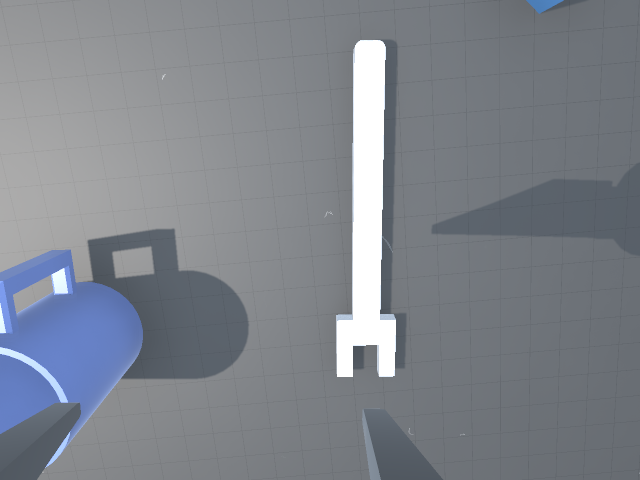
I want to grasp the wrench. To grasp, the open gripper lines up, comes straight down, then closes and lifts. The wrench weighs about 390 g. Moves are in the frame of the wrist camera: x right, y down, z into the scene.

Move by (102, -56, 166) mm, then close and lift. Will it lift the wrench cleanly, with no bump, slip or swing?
No
